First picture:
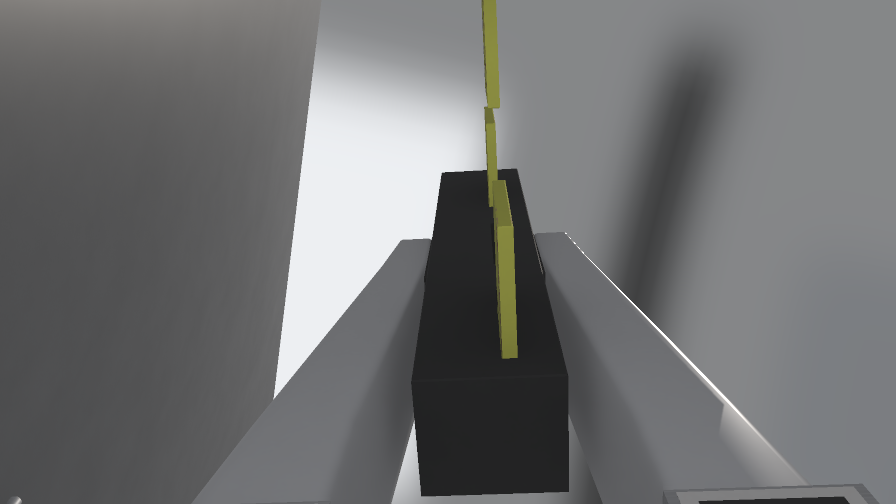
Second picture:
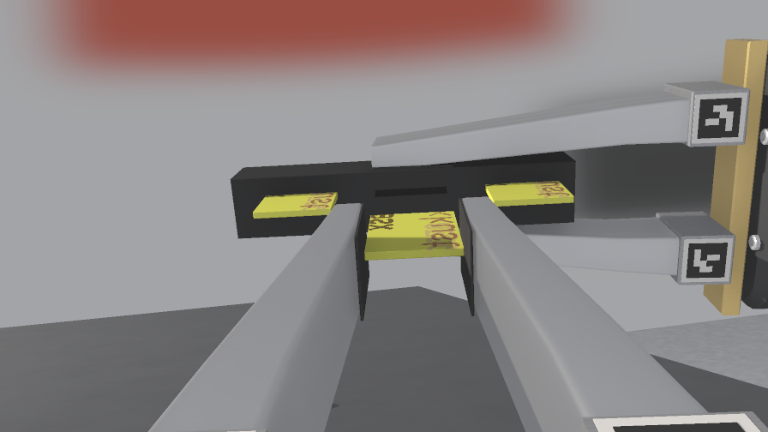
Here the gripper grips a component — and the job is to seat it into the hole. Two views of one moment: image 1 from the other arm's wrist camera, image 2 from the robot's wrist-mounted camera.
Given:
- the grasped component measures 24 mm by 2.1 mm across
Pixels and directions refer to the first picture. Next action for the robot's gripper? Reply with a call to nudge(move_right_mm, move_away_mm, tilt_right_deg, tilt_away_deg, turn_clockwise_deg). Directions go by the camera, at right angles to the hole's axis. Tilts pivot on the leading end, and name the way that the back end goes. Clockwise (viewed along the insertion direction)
nudge(0.0, 0.0, 0, 0, 0)
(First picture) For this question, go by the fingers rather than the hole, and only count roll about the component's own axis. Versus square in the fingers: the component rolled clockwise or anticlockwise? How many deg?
0°
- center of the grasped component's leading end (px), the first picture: (492, 98)
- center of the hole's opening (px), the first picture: (497, 241)
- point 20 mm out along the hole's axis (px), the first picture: (493, 143)
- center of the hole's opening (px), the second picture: (411, 191)
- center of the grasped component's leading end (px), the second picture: (412, 216)
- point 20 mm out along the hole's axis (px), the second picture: (411, 208)
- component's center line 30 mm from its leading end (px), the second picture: (414, 251)
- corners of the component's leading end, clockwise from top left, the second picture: (370, 215), (453, 210), (453, 217), (371, 221)
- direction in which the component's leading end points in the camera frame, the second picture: [0.03, -0.29, 0.96]
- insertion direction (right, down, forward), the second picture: [0.03, -0.29, 0.96]
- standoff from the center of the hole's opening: 29 mm
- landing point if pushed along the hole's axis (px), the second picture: (411, 191)
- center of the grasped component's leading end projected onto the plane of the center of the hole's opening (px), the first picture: (497, 241)
